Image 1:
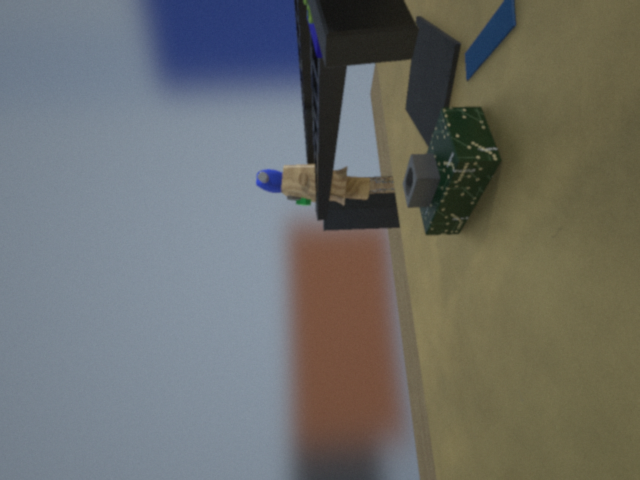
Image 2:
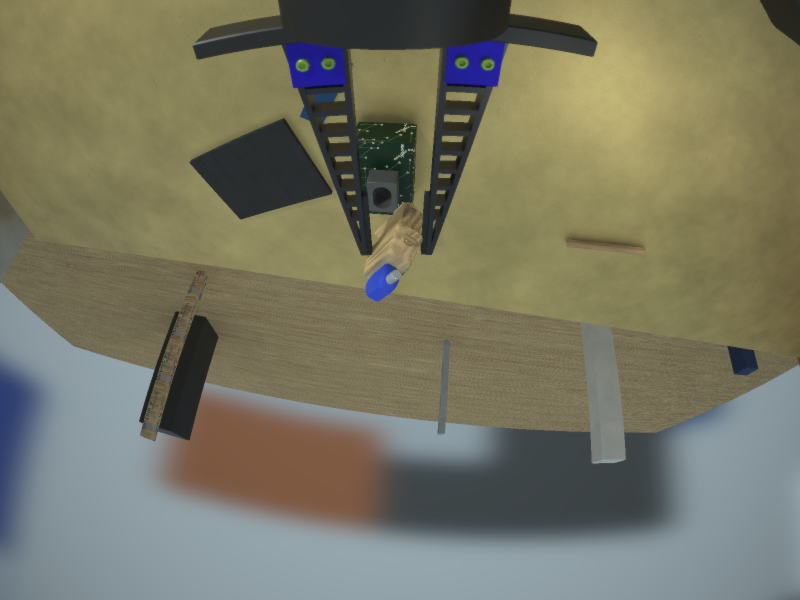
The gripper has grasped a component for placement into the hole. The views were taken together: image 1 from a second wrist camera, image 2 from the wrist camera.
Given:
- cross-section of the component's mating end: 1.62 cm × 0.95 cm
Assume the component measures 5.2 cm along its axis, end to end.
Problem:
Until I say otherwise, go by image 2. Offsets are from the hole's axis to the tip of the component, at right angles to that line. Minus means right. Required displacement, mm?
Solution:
14.2 mm
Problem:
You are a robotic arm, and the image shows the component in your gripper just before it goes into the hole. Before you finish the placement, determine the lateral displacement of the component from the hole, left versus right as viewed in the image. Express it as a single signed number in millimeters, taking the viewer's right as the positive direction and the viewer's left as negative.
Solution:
+14.2 mm
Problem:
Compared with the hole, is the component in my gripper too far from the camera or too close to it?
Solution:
It's too close to the camera.
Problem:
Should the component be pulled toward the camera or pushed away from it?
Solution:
pushed
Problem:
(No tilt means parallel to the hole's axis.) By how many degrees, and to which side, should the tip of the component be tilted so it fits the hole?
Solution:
8° to the left
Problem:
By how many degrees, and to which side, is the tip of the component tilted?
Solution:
8° to the right
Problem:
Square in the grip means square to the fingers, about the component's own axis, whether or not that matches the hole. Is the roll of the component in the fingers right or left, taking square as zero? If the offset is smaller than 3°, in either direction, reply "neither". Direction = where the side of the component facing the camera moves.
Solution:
Right
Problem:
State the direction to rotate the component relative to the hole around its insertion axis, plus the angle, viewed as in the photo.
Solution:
counterclockwise, 32°
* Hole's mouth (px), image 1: [409, 181]
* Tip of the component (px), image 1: [368, 188]
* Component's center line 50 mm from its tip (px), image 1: [264, 180]
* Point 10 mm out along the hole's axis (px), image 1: [390, 182]
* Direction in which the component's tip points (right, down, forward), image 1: [1.00, 0.08, -0.05]
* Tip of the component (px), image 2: [405, 211]
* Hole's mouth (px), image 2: [382, 198]
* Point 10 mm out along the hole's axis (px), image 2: [379, 209]
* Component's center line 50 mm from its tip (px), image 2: [379, 290]
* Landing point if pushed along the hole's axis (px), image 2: [409, 180]
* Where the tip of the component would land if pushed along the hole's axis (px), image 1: [421, 187]
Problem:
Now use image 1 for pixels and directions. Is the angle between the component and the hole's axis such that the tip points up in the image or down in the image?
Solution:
Down
